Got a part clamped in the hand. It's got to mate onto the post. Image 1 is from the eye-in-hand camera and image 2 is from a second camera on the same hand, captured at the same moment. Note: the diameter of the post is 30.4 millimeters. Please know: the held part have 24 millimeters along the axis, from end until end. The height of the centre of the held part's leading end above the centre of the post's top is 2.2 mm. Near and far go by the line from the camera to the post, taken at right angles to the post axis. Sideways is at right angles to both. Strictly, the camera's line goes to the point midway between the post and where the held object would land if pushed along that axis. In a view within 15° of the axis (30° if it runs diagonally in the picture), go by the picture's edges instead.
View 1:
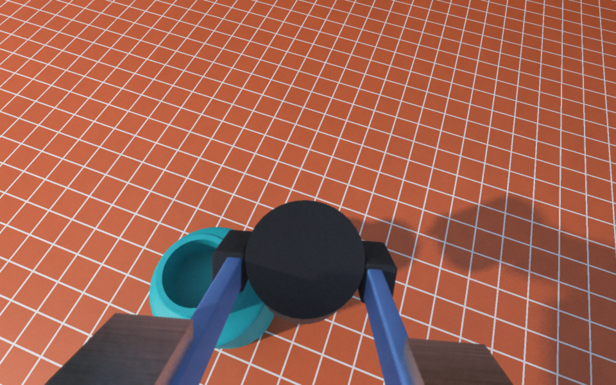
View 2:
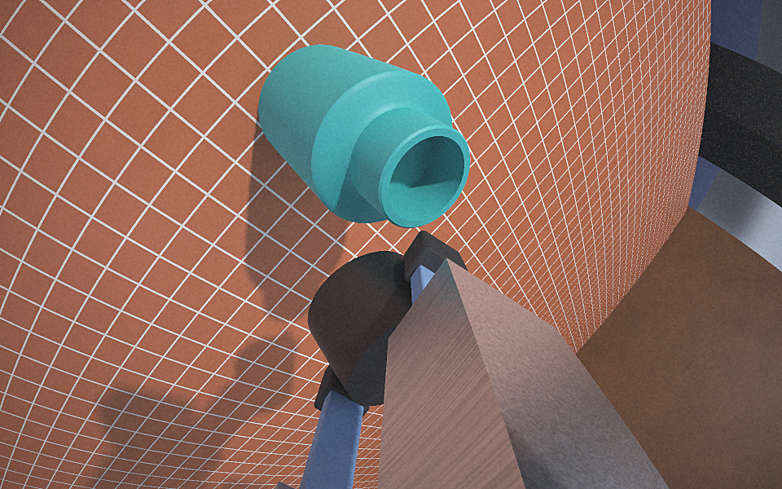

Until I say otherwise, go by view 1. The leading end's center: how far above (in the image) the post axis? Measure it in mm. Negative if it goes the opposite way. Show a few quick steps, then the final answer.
Leading end at (303, 271), post at (196, 272)
Gap along the axis ≈ 2.2 mm
Pushed straight on, it lands at (303, 273)
Its miss has a component of 0.2 px toward the bottom of the picture
Scale that way ≈ 2.76 px/mm
Offset = 0.2 / 2.76 = 0.1 mm
So: -0.1
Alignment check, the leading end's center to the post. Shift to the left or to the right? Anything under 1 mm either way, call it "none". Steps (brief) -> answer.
Leading end at (303, 271), post at (196, 272)
Gap along the axis ≈ 2.2 mm
Pushed straight on, it lands at (303, 273)
Its miss has a component of 106.8 px to the right
Scale that way ≈ 2.74 px/mm
Offset = 106.8 / 2.74 = 39.0 mm
So: left
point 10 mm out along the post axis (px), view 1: (188, 265)
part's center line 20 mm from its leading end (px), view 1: (305, 258)
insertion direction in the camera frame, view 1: [-0.03, 0.44, 0.90]
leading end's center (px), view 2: (364, 301)
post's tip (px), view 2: (428, 180)
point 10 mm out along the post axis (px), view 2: (452, 197)
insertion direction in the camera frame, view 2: [-0.53, -0.53, 0.66]
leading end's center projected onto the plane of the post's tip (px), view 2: (360, 297)
